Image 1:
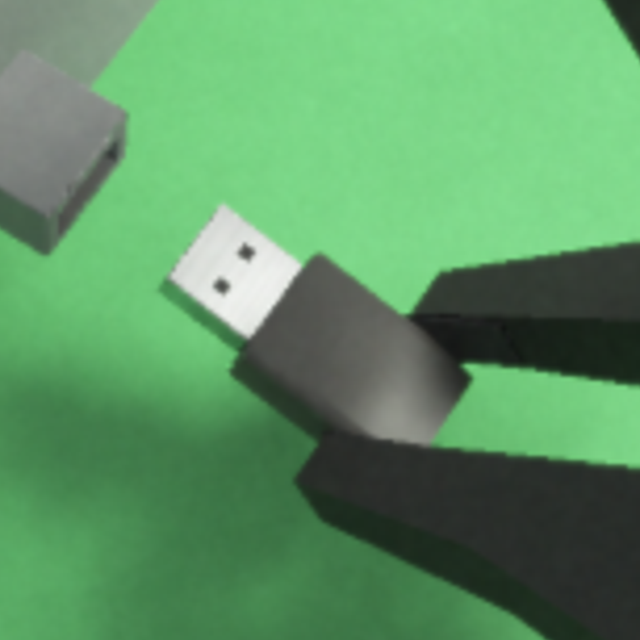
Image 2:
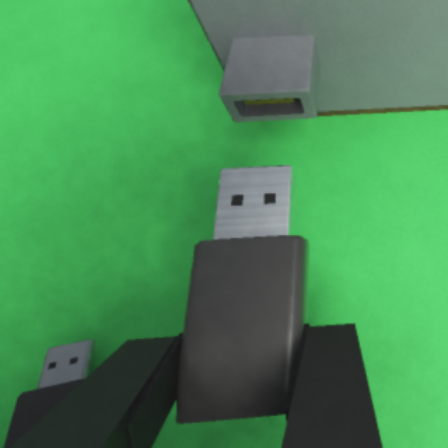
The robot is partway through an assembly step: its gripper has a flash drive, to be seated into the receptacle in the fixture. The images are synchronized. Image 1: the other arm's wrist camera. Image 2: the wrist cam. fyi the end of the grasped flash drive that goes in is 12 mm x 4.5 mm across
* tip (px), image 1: (189, 246)
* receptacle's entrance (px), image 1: (88, 186)
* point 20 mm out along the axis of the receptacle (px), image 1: (233, 274)
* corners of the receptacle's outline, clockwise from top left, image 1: (119, 134), (118, 159), (57, 238), (58, 214)
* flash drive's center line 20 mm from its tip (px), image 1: (325, 352)
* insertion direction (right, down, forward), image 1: [-0.83, -0.54, 0.13]
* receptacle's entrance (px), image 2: (269, 107)
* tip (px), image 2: (259, 169)
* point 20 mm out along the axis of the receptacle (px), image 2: (255, 202)
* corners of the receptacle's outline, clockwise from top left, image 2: (232, 100), (300, 97), (305, 113), (240, 117)
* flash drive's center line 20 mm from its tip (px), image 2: (250, 293)
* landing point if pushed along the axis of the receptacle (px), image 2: (269, 106)
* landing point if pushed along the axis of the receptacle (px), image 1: (88, 185)
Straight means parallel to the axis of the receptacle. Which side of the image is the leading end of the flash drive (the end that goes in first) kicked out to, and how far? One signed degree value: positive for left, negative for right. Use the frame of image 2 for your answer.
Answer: 4.1°
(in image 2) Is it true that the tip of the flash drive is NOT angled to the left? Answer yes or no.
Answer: no
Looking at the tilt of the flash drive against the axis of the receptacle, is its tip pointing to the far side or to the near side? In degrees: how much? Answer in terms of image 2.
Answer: 12.9° to the near side
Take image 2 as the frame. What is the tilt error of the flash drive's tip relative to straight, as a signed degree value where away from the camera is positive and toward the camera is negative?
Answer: -12.9°
